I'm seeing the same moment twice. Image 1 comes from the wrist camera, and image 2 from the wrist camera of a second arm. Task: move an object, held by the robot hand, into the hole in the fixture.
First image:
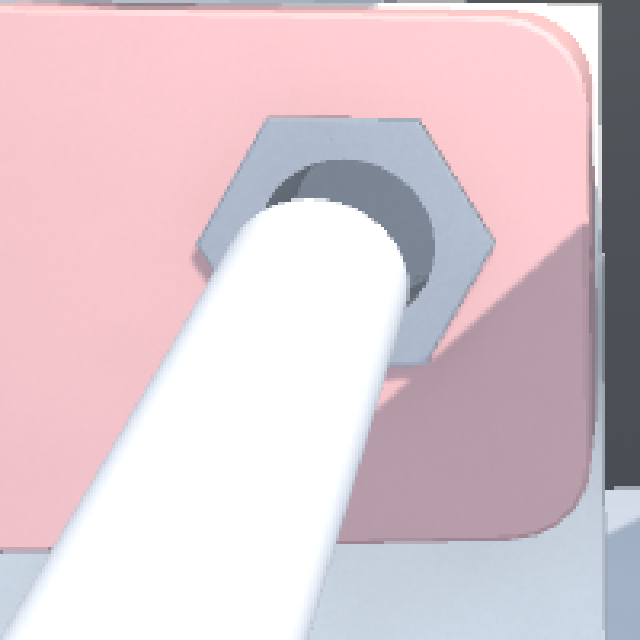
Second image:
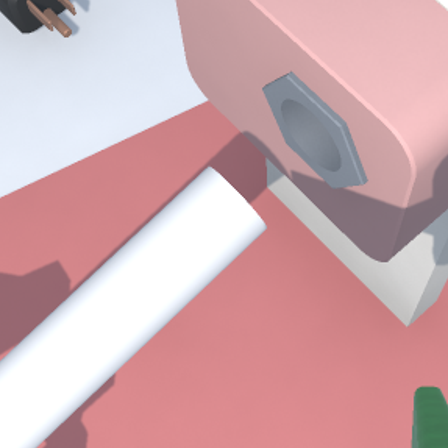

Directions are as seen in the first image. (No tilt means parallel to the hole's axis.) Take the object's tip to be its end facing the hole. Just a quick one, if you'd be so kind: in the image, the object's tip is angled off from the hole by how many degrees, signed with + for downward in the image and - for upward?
-11°
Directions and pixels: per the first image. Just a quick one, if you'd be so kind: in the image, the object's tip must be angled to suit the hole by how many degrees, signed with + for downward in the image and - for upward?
+11°
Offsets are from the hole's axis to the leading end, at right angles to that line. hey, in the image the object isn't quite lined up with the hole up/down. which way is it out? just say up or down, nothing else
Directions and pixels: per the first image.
down
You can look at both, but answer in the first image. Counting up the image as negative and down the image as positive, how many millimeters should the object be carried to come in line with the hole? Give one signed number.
-0.8 mm
